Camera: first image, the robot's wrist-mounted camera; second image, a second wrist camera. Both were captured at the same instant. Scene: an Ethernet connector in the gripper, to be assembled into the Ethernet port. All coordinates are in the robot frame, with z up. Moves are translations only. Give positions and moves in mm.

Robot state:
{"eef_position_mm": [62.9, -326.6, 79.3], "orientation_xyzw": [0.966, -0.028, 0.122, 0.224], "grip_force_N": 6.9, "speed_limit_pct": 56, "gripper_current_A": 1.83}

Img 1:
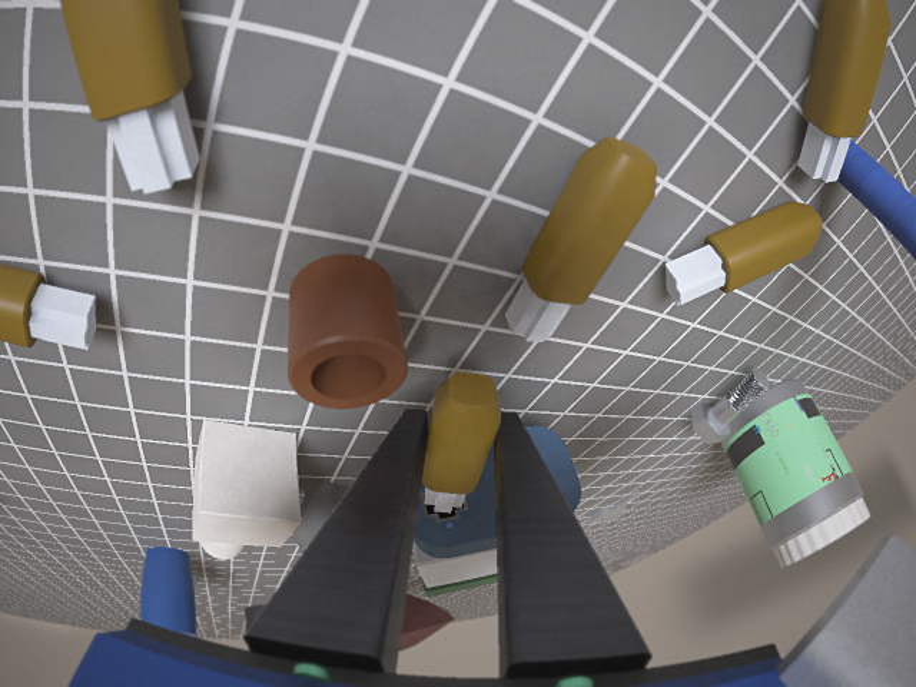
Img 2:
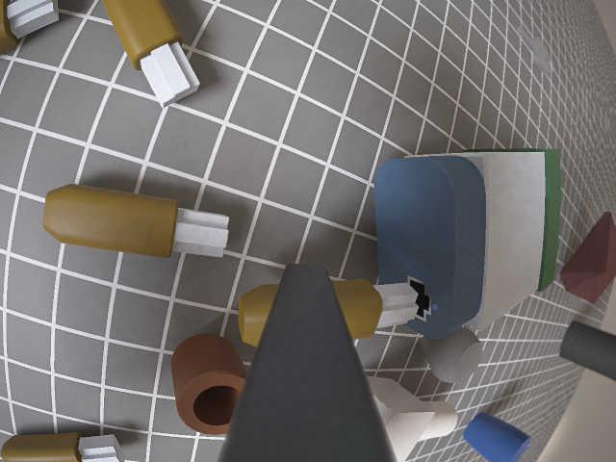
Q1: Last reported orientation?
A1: [0.966, -0.028, 0.122, 0.224]
